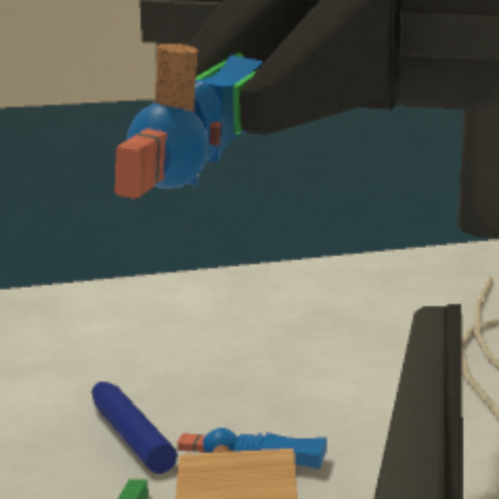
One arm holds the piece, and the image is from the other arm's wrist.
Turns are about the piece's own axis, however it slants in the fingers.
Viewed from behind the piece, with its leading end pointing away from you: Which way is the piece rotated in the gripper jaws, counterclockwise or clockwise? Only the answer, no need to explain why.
counterclockwise
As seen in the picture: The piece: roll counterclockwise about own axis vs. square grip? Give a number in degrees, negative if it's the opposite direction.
-7
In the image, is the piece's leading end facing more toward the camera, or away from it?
toward
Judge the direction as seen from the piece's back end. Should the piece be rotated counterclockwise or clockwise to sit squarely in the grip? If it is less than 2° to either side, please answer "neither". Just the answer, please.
clockwise
